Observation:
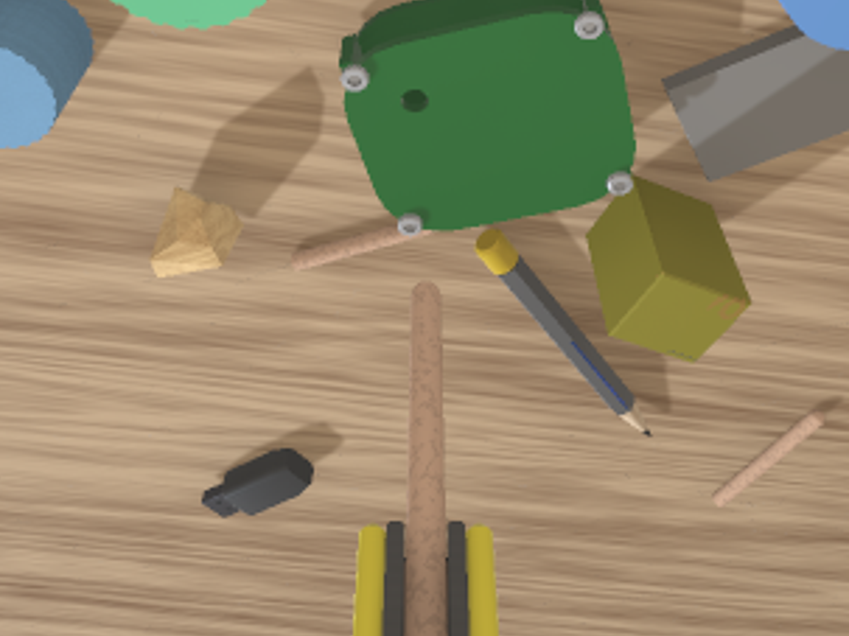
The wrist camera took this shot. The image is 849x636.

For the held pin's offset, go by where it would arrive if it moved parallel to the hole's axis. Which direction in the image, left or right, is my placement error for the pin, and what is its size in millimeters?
Right, 2 mm
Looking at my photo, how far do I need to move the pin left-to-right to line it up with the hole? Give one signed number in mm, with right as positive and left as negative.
-2 mm
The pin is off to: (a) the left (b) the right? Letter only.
b
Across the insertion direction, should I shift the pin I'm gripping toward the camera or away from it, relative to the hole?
I should shift it away from the camera.
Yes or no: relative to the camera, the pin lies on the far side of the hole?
No
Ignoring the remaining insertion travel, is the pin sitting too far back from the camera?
No.
